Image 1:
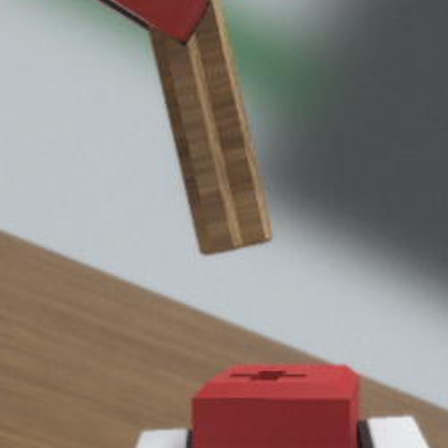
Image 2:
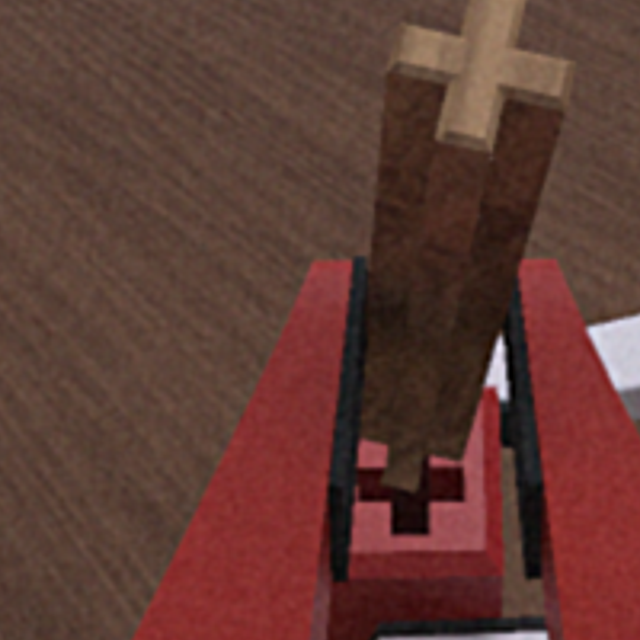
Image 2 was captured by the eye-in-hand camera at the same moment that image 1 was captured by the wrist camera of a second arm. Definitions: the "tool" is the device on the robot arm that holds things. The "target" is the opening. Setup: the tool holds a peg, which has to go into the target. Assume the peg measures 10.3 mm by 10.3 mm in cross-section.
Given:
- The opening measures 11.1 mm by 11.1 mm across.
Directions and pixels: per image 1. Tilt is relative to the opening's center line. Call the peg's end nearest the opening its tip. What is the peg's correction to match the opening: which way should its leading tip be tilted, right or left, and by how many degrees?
Left, 12 degrees

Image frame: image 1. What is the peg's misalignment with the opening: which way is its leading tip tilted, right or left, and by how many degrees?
Right, 12 degrees

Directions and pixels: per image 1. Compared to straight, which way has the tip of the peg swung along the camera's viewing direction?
Away from the camera

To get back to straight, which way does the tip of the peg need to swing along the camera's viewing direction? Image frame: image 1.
Toward the camera

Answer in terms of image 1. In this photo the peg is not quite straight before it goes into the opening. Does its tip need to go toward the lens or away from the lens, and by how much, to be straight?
Toward the lens, 2°

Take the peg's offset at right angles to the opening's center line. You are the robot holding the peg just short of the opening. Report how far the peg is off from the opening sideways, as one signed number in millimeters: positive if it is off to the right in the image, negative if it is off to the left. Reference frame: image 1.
-4.1 mm

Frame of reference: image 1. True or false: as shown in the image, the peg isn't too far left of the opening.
False

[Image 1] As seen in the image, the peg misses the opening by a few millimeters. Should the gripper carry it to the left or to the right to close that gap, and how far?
To the right, 4.1 mm
